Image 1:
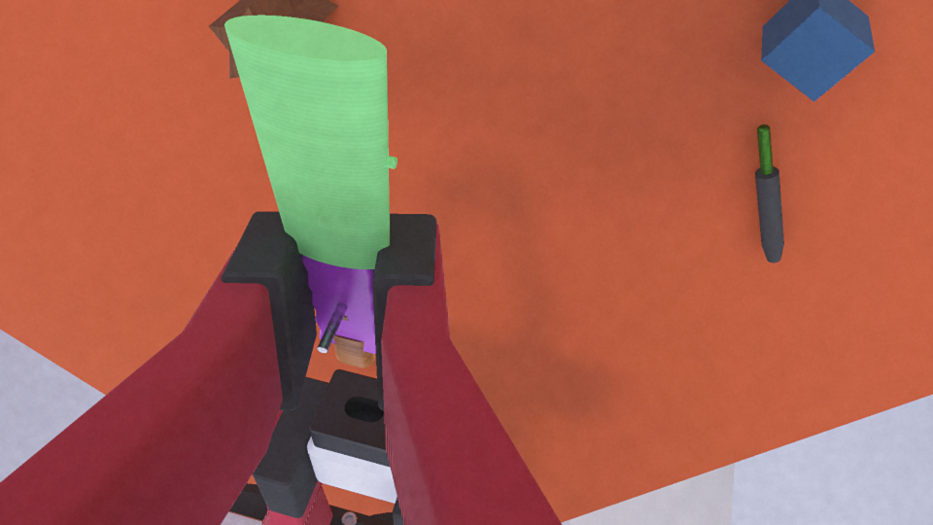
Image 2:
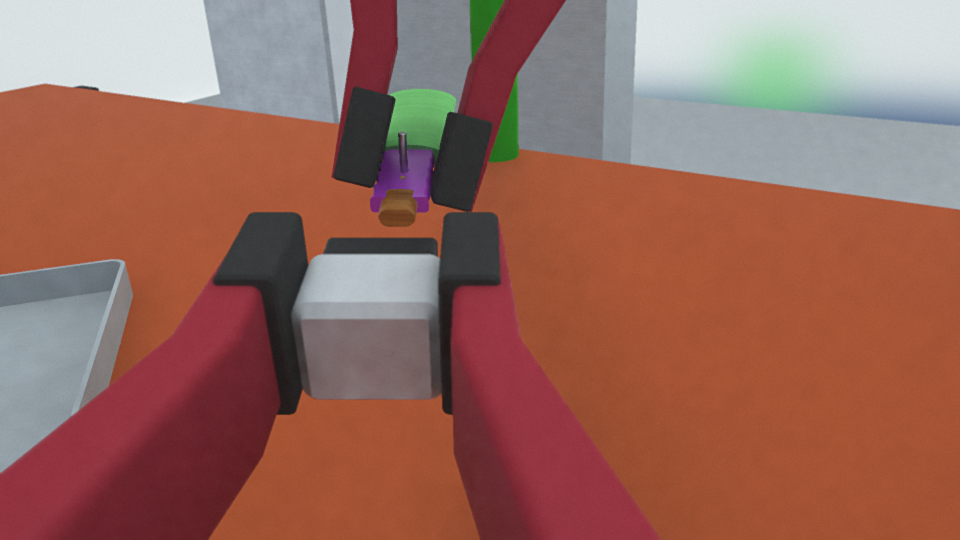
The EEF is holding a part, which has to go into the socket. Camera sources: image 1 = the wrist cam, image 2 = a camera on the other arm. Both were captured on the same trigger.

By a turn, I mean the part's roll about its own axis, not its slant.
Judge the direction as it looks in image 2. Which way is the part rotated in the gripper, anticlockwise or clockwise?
Anticlockwise

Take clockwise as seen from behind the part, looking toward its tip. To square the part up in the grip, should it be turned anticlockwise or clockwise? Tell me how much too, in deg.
Anticlockwise, 15 deg
